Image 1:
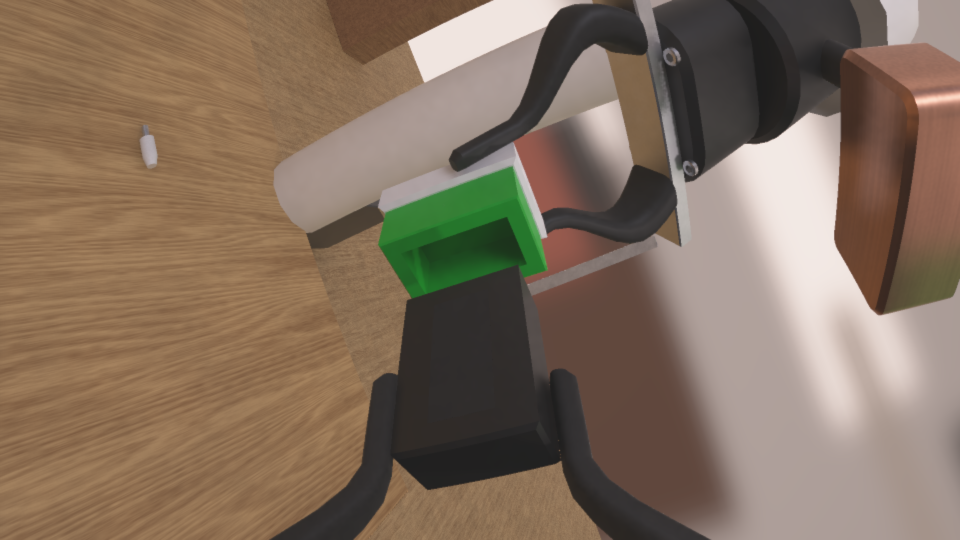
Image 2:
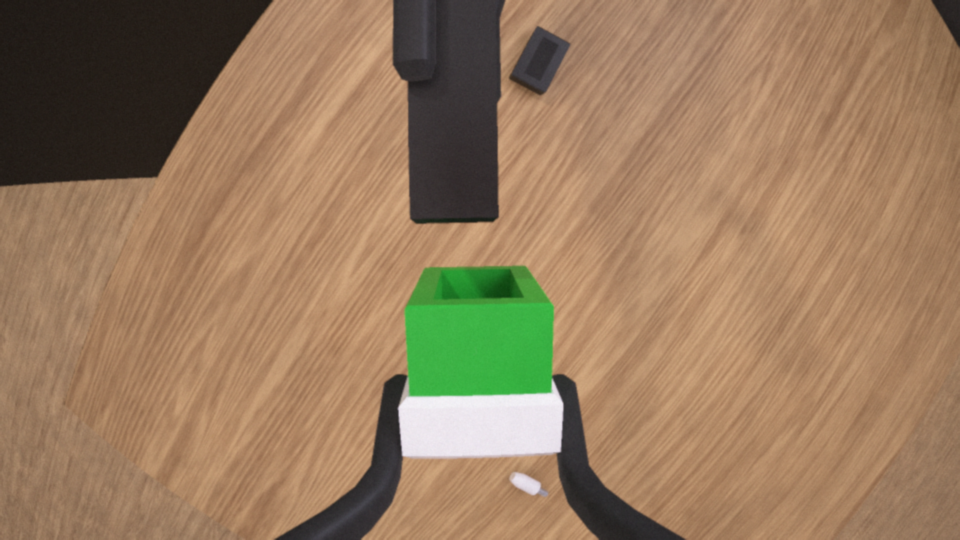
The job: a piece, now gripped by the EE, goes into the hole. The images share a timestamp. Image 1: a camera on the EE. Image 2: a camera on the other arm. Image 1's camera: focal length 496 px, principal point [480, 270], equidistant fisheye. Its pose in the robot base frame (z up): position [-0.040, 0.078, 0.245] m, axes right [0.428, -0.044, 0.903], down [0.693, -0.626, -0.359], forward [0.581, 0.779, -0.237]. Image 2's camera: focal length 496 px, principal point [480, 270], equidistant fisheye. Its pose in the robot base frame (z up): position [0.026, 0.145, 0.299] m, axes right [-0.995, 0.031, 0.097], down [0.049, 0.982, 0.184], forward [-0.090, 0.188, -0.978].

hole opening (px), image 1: [464, 258]
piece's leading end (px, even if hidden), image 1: [472, 302]
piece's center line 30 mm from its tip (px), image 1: [475, 427]
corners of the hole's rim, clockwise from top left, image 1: [400, 253], [507, 216], [527, 264], [426, 296]
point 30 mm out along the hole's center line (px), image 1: [465, 364]
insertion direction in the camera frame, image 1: [-0.03, -0.62, 0.79]
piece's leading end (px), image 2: [456, 217]
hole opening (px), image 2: [477, 281]
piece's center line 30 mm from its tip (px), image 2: [453, 38]
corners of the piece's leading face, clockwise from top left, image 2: [416, 223], [428, 214], [486, 213], [493, 222]
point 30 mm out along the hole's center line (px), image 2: [474, 101]
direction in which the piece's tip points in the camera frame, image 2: [0.01, 0.98, 0.17]
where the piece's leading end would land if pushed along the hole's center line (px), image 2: [457, 282]
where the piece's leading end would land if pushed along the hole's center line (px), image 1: [471, 269]
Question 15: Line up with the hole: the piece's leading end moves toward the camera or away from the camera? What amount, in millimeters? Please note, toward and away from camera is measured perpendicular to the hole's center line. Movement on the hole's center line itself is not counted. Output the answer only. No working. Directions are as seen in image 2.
0 mm
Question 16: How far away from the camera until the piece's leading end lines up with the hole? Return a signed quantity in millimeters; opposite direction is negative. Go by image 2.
0
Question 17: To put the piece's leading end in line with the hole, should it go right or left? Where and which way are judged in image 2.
right
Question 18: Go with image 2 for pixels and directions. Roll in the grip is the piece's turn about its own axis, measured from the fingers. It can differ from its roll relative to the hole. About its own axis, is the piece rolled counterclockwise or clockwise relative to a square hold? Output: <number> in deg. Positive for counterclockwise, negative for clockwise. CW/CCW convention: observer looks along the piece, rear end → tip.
21
